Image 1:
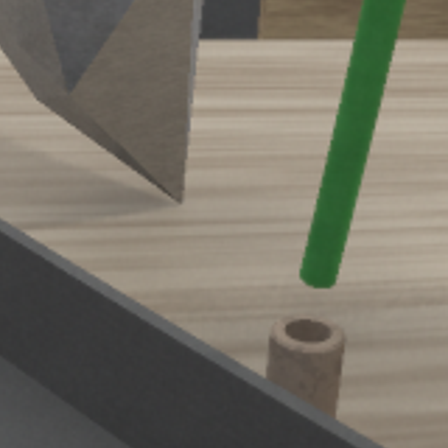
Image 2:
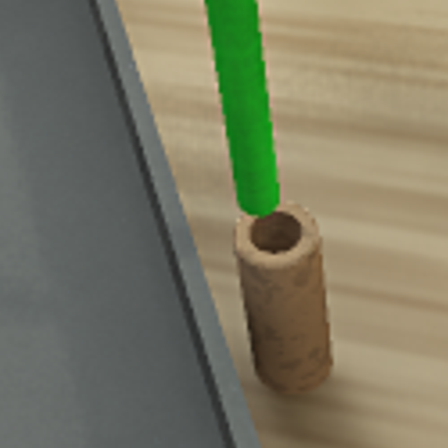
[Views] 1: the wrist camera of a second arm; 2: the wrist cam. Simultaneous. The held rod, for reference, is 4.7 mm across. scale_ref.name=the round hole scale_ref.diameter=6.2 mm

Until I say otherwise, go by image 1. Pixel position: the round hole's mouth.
(308, 331)
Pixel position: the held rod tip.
(317, 277)
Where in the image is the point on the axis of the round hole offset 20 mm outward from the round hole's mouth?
(323, 189)
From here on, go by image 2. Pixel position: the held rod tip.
(258, 198)
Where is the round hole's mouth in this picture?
(275, 232)
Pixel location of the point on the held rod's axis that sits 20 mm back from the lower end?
(244, 97)
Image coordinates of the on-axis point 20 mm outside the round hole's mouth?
(259, 114)
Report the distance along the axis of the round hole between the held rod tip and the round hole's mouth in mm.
9.2 mm
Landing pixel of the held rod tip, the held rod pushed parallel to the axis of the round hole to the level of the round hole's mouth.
(265, 249)
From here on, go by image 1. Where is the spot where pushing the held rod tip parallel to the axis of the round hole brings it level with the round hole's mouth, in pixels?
(310, 341)
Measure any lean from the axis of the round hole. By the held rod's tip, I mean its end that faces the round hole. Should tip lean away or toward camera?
toward
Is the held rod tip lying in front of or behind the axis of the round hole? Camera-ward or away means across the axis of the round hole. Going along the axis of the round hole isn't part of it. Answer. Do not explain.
in front
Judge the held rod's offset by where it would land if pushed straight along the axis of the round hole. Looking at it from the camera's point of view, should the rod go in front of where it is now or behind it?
behind
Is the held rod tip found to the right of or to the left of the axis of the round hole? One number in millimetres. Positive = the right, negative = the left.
0.4
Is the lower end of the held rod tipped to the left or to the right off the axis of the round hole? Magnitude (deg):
6 degrees left
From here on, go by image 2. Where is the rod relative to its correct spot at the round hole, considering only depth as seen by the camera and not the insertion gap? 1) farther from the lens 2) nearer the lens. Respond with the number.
2
